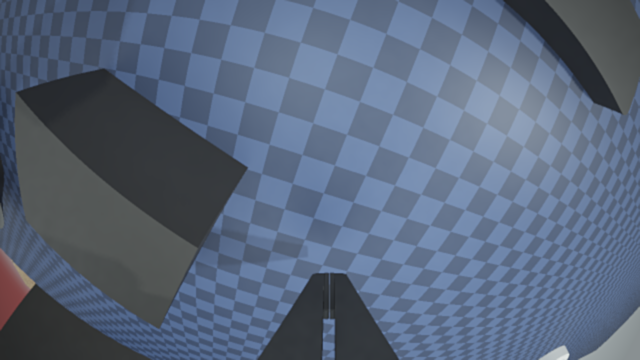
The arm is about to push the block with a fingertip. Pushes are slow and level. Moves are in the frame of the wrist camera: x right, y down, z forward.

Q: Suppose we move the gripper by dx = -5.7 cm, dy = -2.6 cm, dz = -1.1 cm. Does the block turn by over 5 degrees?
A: No

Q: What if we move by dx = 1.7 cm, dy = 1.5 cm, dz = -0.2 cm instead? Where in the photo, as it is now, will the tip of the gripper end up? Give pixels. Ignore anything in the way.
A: (373, 310)
